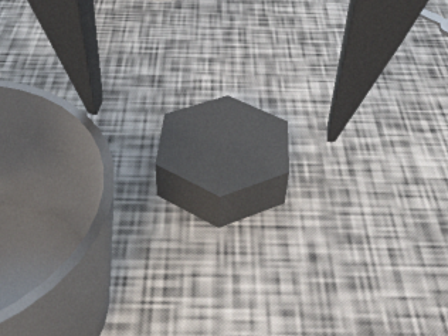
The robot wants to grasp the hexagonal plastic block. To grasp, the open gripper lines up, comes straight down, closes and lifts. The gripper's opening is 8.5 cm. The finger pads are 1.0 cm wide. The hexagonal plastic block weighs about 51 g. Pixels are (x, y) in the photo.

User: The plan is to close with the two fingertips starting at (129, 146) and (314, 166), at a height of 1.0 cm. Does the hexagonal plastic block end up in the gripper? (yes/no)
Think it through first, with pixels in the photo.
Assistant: Way in: clear.
The fingers overlap it by 1.0 cm from their tips.
Width at the pads: 5.7 cm
Once gripped, the pads press on it head-on.
Weight: about 51 g
Center of mass: (223, 157), 0.1 cm horizontally from the middle of where it's gripped
The pads can hold that.
Answer: yes
